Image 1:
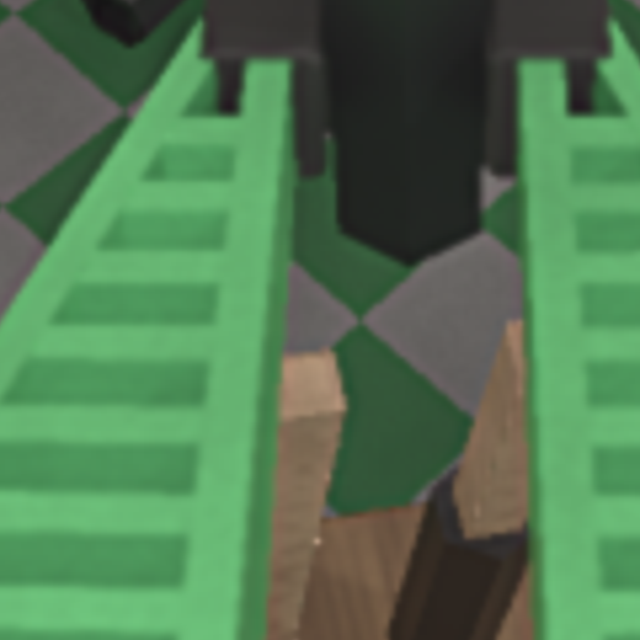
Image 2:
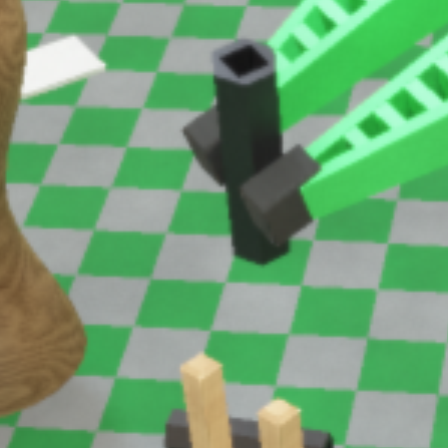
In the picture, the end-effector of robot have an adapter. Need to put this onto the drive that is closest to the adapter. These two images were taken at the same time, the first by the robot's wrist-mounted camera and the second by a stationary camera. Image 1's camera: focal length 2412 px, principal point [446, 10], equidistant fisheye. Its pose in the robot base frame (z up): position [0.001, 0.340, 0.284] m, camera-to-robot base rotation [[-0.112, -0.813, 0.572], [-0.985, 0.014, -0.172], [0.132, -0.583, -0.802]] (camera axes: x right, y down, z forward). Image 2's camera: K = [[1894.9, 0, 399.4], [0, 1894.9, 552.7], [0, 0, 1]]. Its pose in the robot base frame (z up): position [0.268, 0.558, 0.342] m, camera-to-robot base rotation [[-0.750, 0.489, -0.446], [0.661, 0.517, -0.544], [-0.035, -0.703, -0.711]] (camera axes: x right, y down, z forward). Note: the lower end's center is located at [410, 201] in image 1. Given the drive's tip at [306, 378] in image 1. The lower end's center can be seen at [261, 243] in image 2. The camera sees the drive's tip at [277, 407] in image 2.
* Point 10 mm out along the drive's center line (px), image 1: [315, 326]
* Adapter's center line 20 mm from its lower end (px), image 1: [407, 39]
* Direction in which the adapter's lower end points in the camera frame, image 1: [0.00, 0.64, 0.77]
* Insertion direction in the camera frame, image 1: [-0.13, 0.58, 0.80]
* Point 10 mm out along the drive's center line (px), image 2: [273, 370]
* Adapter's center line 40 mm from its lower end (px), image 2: [246, 78]
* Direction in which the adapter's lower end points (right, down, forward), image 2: [0.01, 0.59, 0.80]
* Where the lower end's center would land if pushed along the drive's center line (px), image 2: [276, 389]
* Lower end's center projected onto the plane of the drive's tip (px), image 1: [362, 411]

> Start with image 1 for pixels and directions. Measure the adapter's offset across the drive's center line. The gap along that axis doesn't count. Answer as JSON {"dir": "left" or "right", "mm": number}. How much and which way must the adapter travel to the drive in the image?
{"dir": "left", "mm": 6}

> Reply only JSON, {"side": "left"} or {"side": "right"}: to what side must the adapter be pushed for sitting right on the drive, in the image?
{"side": "left"}

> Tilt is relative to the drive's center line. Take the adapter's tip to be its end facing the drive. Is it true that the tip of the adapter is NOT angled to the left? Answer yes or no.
yes

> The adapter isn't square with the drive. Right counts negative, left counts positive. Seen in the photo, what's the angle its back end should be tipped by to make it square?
-8.0°

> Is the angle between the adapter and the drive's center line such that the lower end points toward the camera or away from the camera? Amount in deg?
Toward, 2.2°

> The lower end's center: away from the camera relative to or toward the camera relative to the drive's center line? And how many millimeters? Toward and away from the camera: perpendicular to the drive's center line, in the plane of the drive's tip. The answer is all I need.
Toward, 2 mm

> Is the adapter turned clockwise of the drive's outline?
Yes.

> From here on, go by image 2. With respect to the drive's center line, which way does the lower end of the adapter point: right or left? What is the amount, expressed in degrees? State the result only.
Left, 0.5°

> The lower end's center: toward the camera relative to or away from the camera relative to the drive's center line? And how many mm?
Away, 6 mm

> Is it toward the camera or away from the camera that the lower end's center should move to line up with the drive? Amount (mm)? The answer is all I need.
Toward, 6 mm
